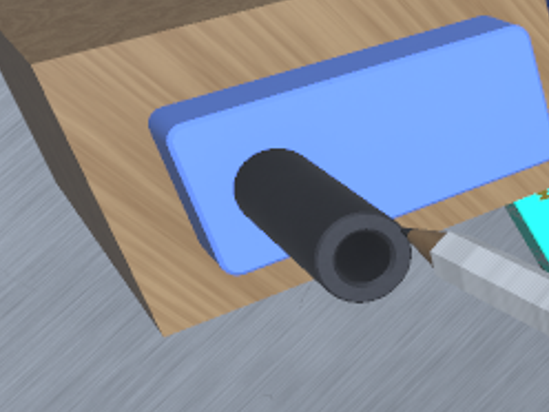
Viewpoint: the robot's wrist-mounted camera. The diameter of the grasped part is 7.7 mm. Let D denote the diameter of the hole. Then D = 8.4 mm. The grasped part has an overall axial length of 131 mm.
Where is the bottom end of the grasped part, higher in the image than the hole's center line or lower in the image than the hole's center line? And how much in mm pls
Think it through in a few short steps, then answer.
Leading end at (402, 229), hole at (365, 258)
Gap along the axis ≈ 7.3 mm
Pushed straight in, it lands at (384, 216)
Its miss has a component of 36.1 px up in the image
Scale that way ≈ 6.13 px/mm
Offset = 36.1 / 6.13 = 5.9 mm
Answer: higher, 5.9 mm
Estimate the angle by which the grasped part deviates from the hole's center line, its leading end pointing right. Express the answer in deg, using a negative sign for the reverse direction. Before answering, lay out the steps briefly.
Leading end at (402, 229)
30 mm back along its center line: (521, 289)
If it were straight, that would be at (489, 291)
The difference has a component of 33.2 px right
At about 7.25 px/mm, that's 33.2 / 7.25 = 4.6 mm
Its tail end leans asin(4.6 / 30) = 9° that way, so its leading end points left
Answer: -9
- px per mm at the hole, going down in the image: 6.1
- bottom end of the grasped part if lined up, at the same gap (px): (382, 272)
